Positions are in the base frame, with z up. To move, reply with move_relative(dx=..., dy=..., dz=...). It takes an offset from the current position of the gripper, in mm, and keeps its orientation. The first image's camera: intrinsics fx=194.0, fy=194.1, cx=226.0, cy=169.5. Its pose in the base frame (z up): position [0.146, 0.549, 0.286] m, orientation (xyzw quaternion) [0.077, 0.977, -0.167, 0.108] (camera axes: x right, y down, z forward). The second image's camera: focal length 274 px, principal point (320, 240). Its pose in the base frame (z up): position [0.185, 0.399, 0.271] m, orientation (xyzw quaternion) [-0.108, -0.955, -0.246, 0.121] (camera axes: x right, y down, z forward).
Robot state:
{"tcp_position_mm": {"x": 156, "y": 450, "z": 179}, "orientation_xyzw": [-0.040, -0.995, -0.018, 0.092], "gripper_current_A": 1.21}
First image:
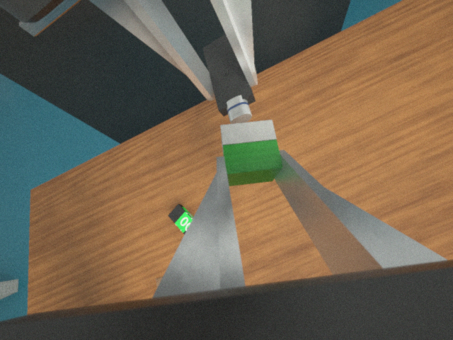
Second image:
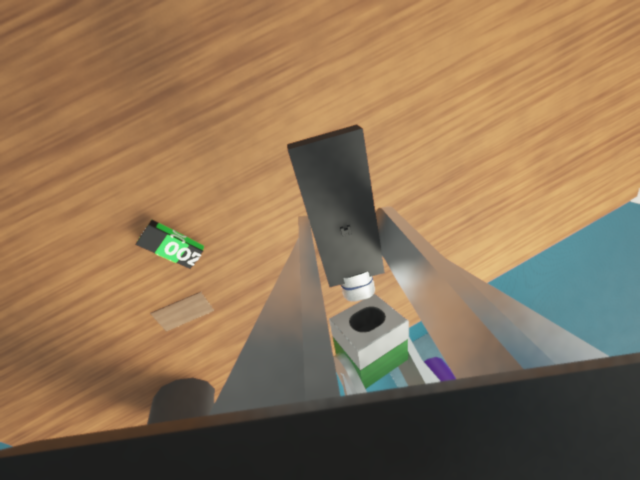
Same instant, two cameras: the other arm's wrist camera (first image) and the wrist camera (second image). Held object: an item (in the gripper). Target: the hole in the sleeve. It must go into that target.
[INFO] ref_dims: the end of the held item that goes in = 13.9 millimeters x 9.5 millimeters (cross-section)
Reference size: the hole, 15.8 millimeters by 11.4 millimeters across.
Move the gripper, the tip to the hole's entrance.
move_relative(dx=-1, dy=12, dz=4)
